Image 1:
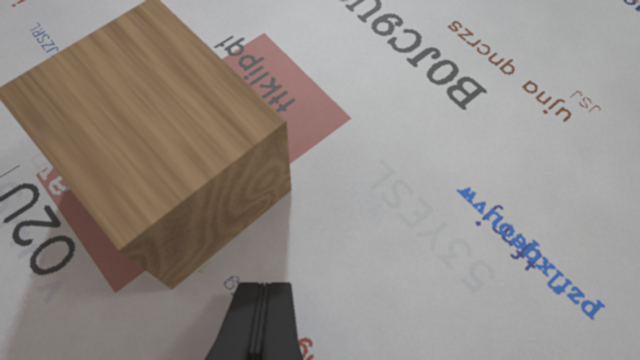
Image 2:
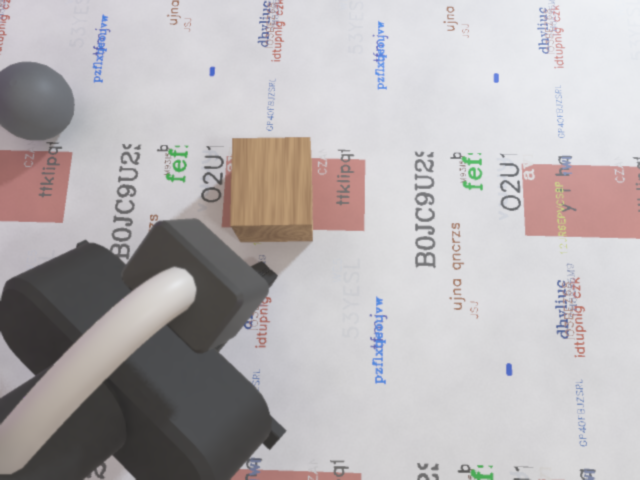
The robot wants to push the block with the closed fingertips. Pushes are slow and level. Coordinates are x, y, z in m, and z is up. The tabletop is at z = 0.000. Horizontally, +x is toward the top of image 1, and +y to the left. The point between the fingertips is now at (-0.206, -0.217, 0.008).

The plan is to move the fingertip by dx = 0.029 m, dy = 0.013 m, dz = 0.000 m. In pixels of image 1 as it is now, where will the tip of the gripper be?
(220, 186)

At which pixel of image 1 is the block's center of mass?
(163, 147)

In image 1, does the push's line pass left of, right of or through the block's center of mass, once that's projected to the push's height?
Right of it

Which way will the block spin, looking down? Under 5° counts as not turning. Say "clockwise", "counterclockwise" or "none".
counterclockwise

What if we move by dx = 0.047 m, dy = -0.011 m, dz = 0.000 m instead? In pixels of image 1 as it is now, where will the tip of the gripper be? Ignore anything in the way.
(312, 129)

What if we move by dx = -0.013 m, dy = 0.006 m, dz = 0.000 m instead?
(236, 358)
